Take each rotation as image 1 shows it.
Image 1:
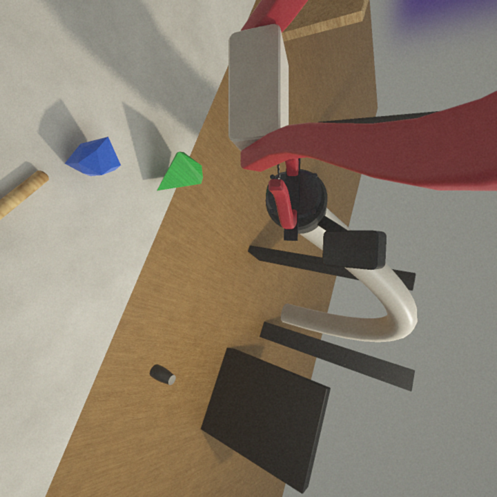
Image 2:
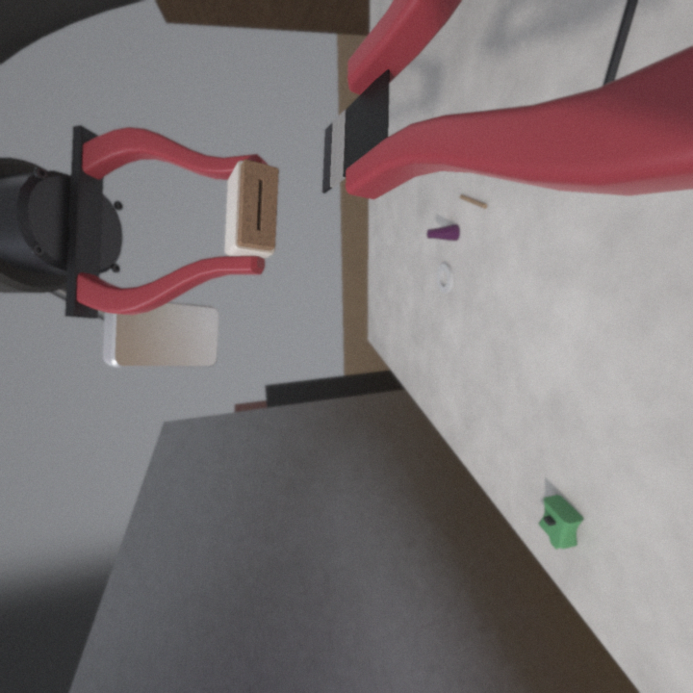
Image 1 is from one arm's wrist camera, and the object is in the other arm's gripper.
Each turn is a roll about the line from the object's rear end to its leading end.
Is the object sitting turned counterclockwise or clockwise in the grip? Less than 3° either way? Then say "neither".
counterclockwise
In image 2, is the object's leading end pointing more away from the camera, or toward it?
away
